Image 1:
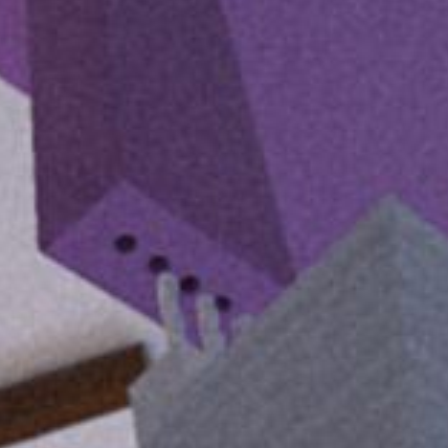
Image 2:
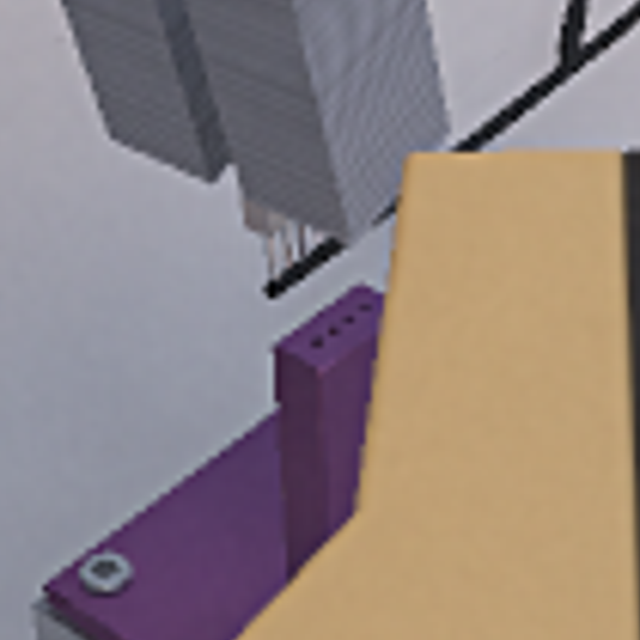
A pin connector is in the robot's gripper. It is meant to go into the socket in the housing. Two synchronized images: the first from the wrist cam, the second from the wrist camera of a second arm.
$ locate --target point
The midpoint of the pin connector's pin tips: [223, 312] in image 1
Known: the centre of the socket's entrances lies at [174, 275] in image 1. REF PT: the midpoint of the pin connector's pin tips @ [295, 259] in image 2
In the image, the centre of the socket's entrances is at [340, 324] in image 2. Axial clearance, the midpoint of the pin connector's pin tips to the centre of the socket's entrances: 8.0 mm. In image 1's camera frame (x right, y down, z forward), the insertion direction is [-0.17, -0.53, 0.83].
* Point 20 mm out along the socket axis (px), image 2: [334, 174]
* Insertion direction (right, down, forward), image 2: [0.04, 0.78, 0.62]
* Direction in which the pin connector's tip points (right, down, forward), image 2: [0.08, 0.79, 0.61]
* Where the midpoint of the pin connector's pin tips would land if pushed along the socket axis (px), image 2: [298, 317]
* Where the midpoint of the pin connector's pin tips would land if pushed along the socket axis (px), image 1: [203, 212]
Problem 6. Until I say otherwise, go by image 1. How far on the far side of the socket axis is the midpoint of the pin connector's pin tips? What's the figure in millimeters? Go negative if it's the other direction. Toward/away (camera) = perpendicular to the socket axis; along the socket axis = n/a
-4
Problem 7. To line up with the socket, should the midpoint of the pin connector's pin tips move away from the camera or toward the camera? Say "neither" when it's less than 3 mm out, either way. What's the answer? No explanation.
Away
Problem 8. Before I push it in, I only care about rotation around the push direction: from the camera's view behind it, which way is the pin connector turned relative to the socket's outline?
Counterclockwise
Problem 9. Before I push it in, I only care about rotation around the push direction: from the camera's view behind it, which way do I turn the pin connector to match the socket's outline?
Clockwise
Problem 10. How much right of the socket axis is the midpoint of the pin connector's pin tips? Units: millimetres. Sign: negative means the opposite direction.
2
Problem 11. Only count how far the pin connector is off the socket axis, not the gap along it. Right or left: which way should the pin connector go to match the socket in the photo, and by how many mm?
Left, 2 mm
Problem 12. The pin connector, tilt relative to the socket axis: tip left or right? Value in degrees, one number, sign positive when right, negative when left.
-1
